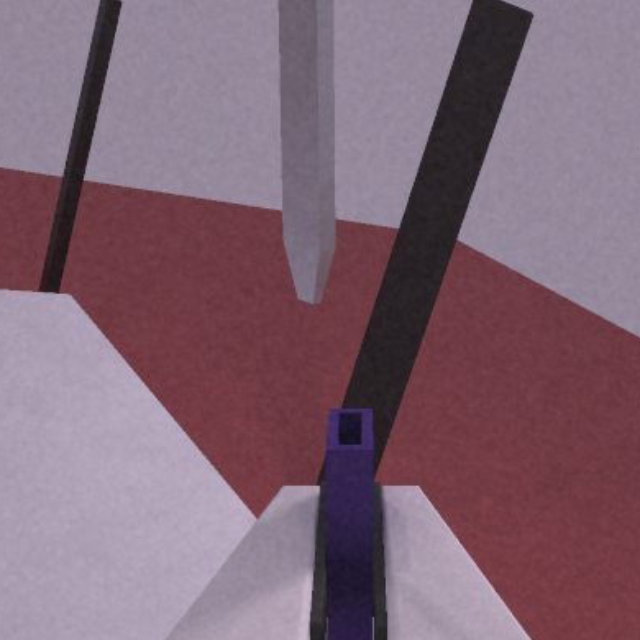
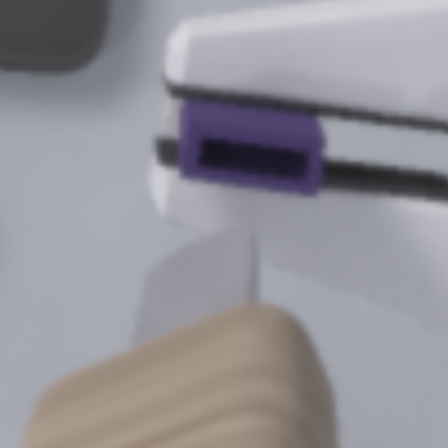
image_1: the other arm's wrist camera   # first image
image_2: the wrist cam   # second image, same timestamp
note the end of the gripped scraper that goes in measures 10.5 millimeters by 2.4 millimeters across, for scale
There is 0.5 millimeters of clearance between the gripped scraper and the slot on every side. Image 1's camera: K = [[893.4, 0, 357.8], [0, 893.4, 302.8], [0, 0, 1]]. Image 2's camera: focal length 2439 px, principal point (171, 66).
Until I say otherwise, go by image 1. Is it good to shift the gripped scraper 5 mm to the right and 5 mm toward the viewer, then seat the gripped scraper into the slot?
No. Tilt the gripped scraper's back end 3 degrees toward the viewer, pivoting on its tip. Turn it 32 degrees clockwise, as seen from its back end. Then make that move, and slide it straight in.
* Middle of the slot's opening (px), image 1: (350, 428)
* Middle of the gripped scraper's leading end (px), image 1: (309, 301)
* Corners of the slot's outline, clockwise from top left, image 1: (338, 412), (361, 412), (362, 445), (337, 445)
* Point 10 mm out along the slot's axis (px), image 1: (349, 359)
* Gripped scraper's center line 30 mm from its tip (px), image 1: (306, 76)
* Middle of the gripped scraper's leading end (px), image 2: (206, 242)
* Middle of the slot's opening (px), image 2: (253, 159)
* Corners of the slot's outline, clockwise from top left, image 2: (201, 136), (310, 151), (305, 182), (196, 167)
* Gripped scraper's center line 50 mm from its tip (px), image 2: (186, 383)
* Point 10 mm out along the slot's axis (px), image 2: (257, 178)
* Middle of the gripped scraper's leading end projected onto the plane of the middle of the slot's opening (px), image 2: (203, 206)
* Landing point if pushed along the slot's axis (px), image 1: (310, 415)
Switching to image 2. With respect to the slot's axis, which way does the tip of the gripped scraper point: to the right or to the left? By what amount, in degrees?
Right, 3 degrees
